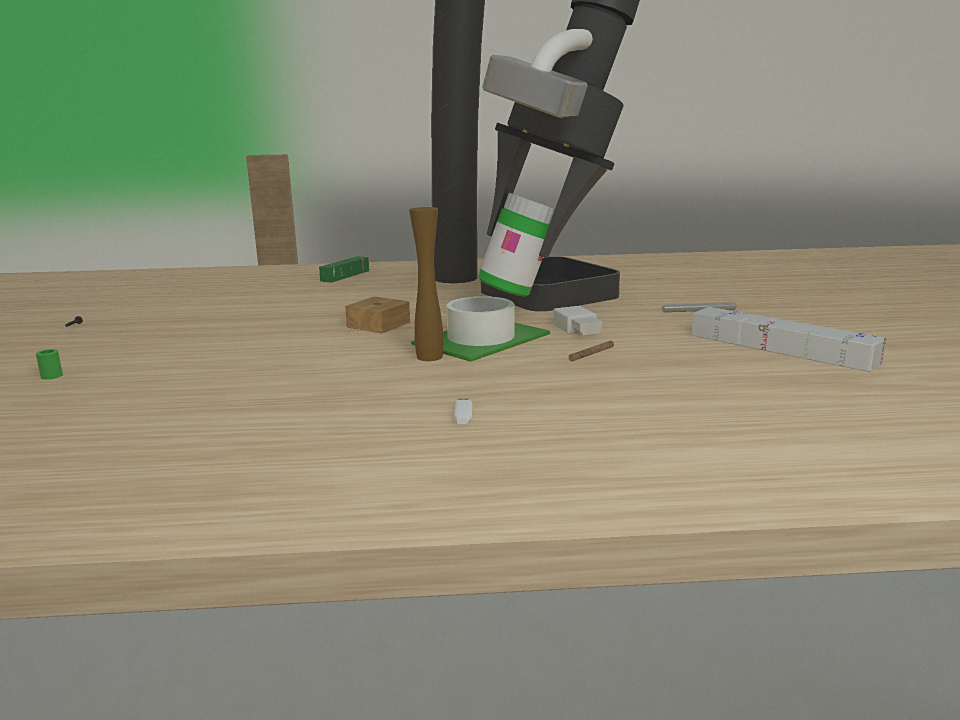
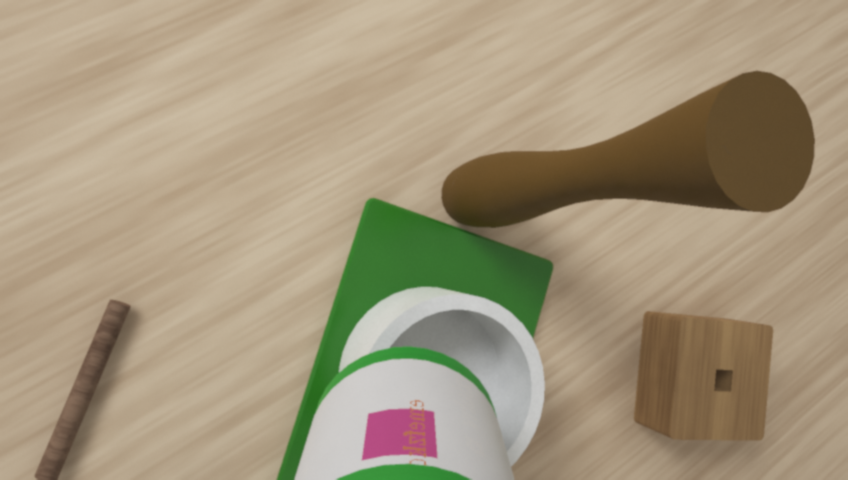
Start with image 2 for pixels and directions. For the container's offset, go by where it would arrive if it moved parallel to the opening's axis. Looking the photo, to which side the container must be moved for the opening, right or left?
Right

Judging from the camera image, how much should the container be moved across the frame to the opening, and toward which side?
18.9 mm toward the right

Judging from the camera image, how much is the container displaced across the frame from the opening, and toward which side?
18.9 mm toward the left

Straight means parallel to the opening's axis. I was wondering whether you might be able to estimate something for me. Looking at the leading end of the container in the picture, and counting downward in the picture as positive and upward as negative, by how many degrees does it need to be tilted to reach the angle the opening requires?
+13°

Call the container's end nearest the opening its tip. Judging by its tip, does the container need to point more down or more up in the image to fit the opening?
down

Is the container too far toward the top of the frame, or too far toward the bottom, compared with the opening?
Too far toward the bottom

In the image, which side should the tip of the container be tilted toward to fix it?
Left

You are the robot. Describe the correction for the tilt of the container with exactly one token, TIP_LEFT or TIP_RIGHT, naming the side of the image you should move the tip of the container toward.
TIP_LEFT

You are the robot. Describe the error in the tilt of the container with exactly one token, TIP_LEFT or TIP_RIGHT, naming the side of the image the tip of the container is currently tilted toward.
TIP_RIGHT
